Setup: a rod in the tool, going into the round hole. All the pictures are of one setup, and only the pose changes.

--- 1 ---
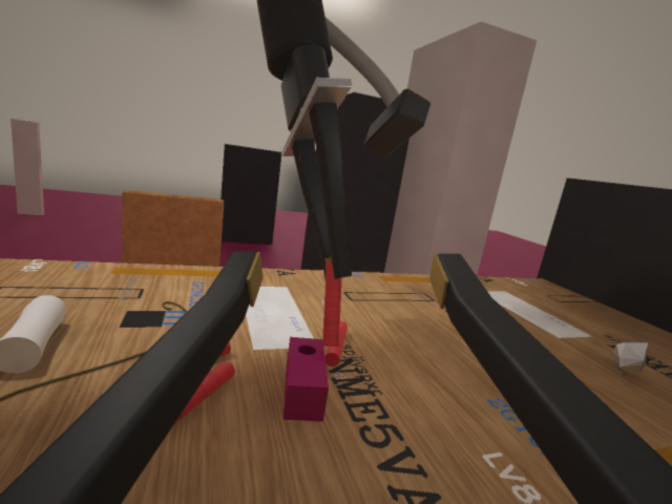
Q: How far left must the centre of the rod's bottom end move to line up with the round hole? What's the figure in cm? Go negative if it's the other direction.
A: 1.63
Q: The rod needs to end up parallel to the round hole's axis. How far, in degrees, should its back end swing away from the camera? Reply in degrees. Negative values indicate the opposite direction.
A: -24
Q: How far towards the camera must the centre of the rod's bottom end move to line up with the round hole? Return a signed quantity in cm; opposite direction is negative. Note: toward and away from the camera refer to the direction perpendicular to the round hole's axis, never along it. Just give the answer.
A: 0.43
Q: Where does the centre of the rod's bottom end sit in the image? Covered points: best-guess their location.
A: [330, 345]
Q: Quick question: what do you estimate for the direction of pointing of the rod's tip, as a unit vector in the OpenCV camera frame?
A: [-0.04, 0.98, -0.17]

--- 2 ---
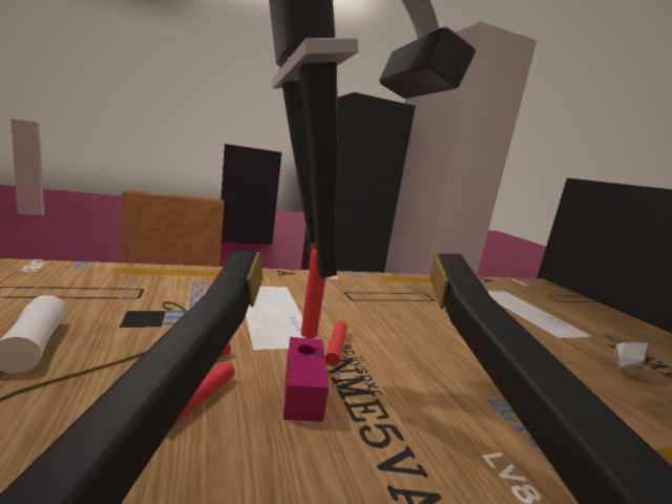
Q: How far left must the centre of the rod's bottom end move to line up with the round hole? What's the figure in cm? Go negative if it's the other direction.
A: -0.02
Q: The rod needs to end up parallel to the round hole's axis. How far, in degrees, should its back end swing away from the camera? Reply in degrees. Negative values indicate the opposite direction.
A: 0
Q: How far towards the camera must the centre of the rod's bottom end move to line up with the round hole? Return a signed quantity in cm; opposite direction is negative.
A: 0.01
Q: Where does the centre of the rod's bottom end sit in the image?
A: [309, 334]
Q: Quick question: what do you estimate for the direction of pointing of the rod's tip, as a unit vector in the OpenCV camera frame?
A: [-0.15, 0.96, 0.25]

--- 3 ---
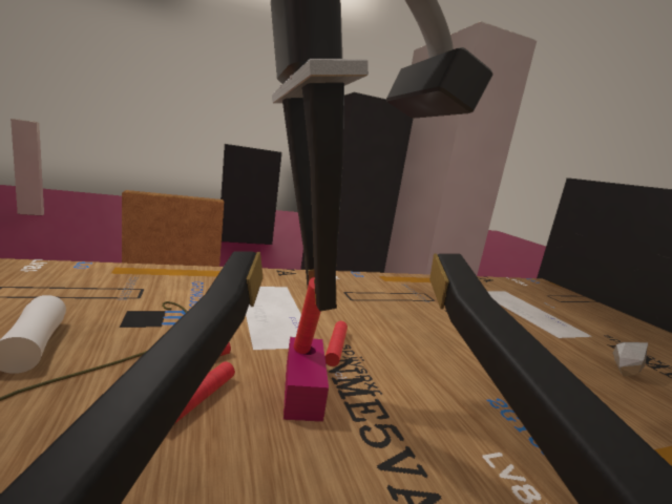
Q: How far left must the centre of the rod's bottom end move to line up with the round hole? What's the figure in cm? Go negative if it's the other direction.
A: -0.39
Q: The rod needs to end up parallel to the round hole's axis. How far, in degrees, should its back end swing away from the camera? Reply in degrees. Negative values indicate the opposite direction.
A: 21
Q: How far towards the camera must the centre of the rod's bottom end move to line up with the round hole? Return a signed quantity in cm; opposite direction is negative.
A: -0.14
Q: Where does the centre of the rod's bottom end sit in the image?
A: [301, 346]
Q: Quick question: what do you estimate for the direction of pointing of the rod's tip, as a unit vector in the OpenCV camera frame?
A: [-0.23, 0.79, 0.57]

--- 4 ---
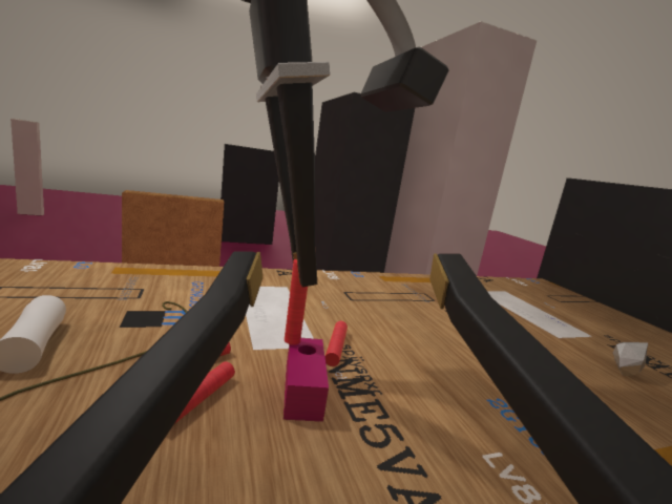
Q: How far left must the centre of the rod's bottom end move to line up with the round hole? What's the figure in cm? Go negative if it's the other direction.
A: -1.14
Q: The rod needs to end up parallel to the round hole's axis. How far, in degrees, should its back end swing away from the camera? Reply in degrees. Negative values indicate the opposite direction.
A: 0
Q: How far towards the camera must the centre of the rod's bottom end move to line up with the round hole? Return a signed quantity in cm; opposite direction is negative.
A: 0.62
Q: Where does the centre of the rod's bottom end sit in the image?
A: [292, 340]
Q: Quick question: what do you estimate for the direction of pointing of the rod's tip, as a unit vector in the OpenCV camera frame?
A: [-0.14, 0.96, 0.25]

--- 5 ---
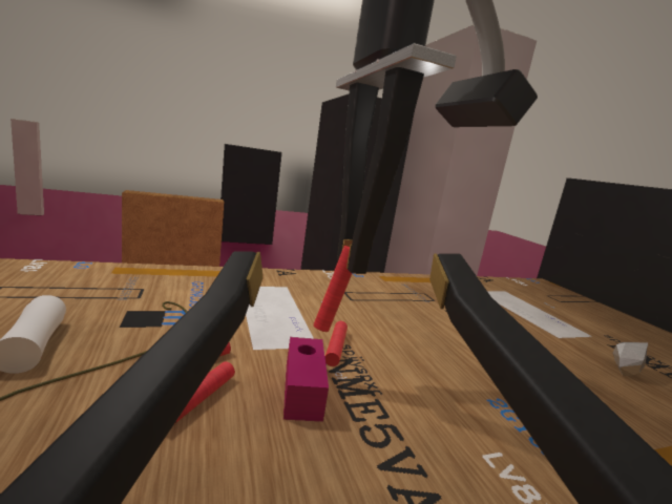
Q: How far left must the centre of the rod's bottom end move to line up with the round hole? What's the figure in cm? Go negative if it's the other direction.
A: 0.77
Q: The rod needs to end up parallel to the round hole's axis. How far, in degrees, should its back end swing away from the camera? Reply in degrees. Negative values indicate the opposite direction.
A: -4
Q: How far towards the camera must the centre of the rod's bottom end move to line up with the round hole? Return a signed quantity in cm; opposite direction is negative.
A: 0.23
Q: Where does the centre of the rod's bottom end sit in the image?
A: [321, 327]
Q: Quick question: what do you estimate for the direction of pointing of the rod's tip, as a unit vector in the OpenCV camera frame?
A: [-0.36, 0.92, 0.17]

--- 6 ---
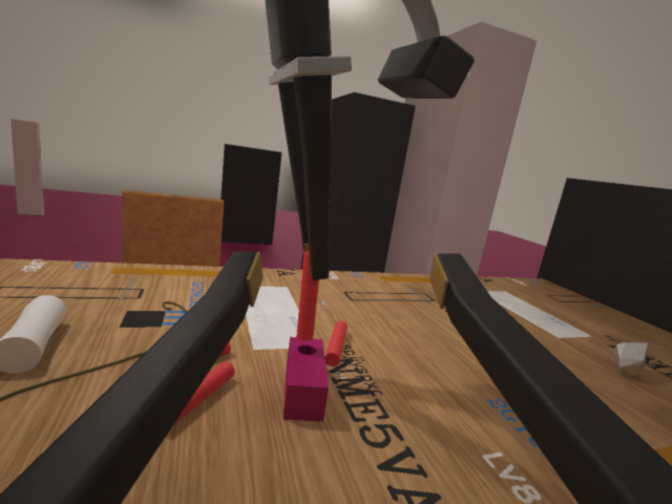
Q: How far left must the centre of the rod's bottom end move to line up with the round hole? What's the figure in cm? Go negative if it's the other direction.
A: -0.28
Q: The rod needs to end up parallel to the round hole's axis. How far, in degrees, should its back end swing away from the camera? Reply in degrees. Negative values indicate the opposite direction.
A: -7
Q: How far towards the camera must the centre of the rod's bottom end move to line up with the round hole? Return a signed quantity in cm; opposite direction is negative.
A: -0.06
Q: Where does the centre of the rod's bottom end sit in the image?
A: [304, 337]
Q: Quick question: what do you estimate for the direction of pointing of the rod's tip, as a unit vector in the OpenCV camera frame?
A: [-0.10, 0.99, 0.12]

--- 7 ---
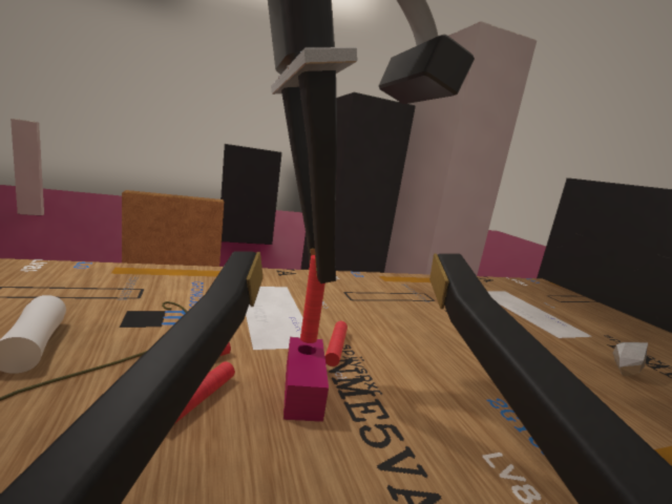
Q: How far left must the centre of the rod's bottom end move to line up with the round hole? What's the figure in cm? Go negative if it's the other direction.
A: 0.00
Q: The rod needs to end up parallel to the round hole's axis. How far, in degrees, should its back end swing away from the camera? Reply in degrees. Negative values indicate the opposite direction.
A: 0
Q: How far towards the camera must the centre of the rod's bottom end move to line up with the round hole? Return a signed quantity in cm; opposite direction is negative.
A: 0.00
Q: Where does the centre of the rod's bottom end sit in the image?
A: [308, 339]
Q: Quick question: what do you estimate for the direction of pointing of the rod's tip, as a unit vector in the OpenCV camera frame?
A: [-0.14, 0.96, 0.25]

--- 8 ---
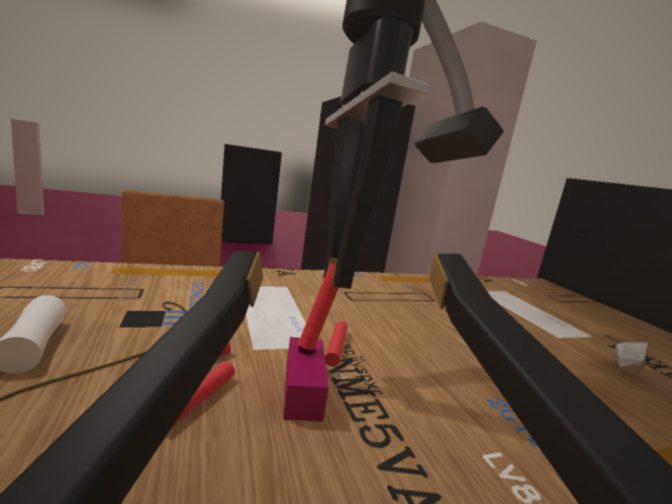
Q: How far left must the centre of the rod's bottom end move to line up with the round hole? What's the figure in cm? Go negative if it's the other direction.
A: -0.12
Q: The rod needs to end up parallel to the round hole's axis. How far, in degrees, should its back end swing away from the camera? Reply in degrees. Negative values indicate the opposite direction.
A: -14
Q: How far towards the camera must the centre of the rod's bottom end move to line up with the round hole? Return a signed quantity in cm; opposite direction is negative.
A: -0.31
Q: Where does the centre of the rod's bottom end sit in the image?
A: [305, 346]
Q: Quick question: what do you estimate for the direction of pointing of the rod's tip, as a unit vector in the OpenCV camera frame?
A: [-0.38, 0.93, -0.01]
